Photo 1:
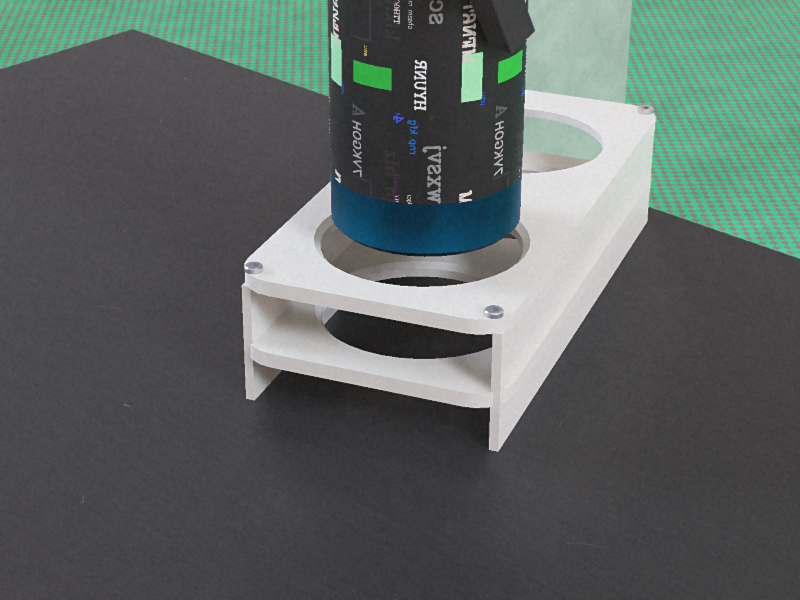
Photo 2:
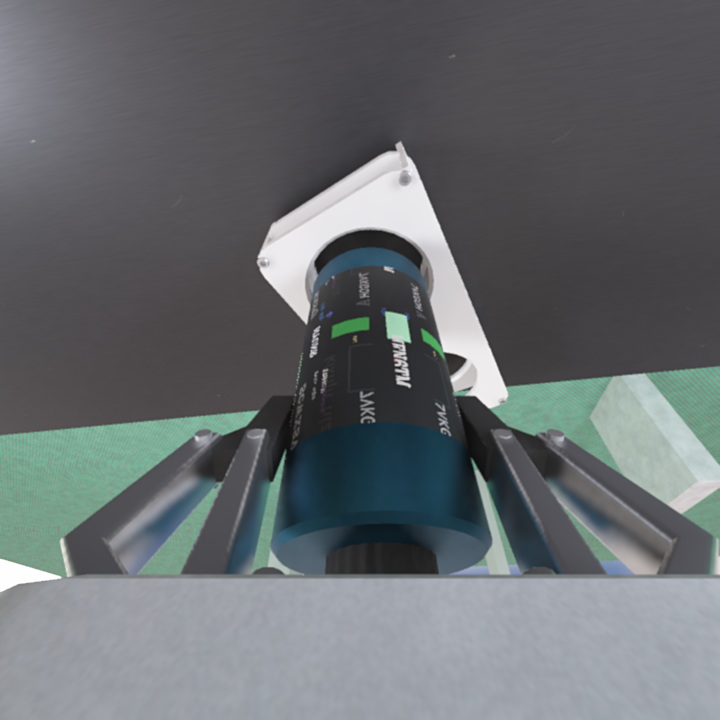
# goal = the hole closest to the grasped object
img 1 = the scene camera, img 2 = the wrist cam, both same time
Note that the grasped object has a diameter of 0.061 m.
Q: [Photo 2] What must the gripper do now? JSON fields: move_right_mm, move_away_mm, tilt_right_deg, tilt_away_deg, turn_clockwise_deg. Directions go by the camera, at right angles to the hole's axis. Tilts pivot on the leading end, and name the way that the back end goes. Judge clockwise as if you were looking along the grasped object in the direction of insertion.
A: {"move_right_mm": 0.1, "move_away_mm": -1.4, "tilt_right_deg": 0, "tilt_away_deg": 0, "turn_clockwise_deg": 0}
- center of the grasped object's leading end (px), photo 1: (425, 218)
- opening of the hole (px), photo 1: (422, 238)
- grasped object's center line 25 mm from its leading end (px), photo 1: (426, 146)
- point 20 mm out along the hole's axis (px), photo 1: (422, 181)
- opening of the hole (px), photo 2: (369, 289)
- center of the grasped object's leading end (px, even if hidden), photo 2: (369, 299)
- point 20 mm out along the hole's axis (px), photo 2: (370, 312)
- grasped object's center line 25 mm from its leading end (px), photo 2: (370, 329)
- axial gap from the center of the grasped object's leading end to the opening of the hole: 6.6 mm
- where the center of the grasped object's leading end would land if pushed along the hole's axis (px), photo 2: (369, 292)
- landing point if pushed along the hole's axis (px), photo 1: (425, 236)
